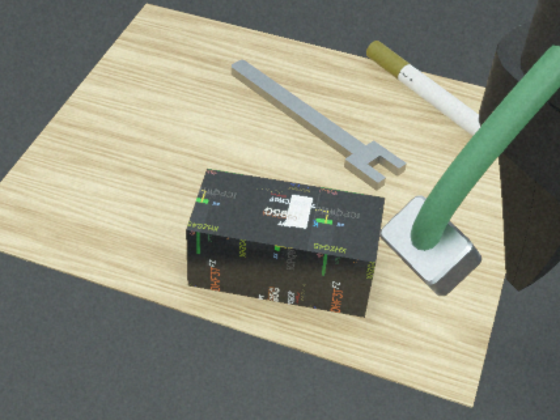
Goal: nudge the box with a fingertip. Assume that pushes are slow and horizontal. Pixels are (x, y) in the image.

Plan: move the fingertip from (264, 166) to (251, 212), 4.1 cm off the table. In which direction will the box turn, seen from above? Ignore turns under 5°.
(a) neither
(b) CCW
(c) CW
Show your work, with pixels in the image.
In the image, it goes mostly down.
The center of mass is at (285, 242). Projected to the push's height, it's at (286, 229).
The push's line passes left of the center of mass.
Pushing down, left of the center of mass, turns it counterclockwise.
Answer: b
